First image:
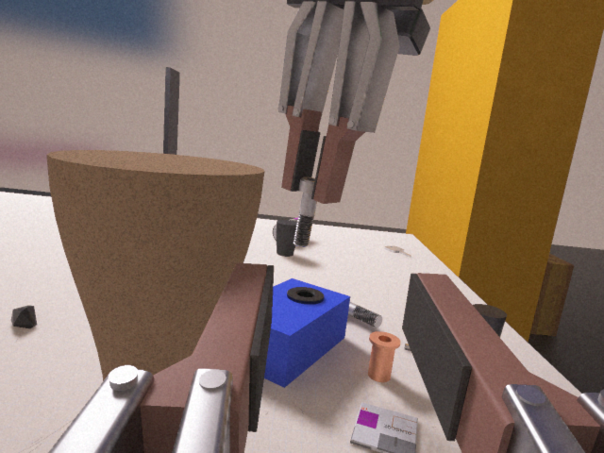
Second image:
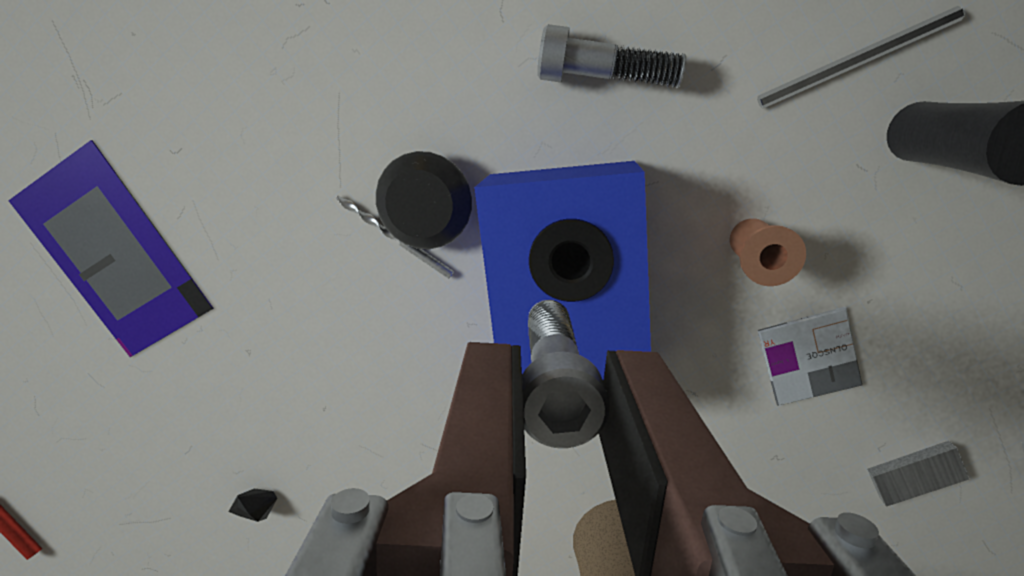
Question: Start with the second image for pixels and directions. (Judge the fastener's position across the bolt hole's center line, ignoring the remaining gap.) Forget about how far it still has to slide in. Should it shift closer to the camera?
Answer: Yes
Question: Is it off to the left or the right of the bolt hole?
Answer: left
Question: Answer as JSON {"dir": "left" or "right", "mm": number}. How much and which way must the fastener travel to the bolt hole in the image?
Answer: {"dir": "right", "mm": 5}
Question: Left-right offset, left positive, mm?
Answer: 5 mm
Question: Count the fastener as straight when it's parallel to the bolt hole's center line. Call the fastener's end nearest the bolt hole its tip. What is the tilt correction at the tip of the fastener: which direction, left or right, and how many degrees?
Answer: Right, 6.7°
